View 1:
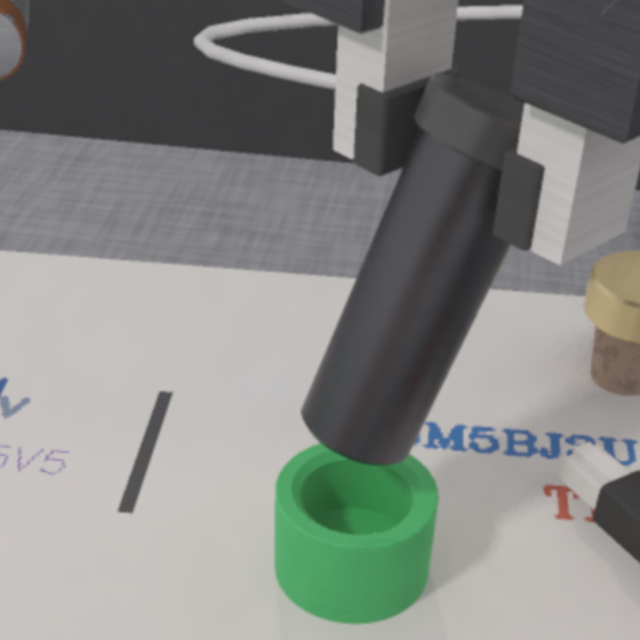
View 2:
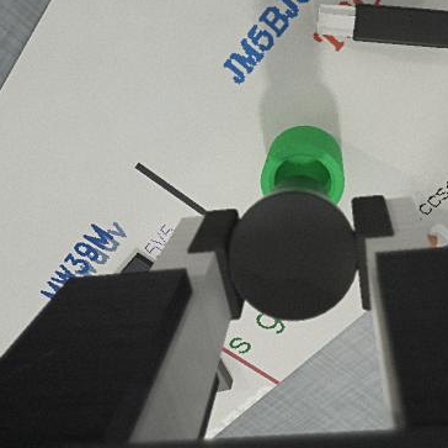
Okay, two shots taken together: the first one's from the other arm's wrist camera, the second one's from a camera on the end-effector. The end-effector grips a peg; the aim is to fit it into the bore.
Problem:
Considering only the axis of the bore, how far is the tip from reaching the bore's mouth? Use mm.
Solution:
16.1 mm

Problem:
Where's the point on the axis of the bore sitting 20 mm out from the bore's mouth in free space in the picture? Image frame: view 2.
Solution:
(299, 207)

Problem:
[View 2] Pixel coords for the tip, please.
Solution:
(299, 206)

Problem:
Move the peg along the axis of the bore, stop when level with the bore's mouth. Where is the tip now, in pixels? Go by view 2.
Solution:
(301, 187)

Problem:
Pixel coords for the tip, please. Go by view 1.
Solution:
(352, 436)

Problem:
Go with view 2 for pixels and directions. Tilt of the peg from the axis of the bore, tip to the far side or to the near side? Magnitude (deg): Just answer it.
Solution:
22 degrees to the far side

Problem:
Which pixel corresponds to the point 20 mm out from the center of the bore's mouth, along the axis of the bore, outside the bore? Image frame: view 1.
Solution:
(361, 420)

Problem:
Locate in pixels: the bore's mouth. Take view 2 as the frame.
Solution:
(302, 184)

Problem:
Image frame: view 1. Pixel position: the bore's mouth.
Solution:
(356, 489)

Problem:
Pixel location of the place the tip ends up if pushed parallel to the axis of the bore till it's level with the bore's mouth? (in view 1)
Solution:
(349, 490)

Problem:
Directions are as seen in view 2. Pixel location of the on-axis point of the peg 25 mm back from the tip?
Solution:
(297, 217)

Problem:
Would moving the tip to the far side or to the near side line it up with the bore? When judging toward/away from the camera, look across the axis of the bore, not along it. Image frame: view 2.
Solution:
Near side

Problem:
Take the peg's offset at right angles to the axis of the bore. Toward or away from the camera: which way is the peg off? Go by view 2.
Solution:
Away from the camera

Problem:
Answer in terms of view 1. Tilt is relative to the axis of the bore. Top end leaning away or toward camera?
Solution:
away

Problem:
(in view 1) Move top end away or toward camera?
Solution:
toward
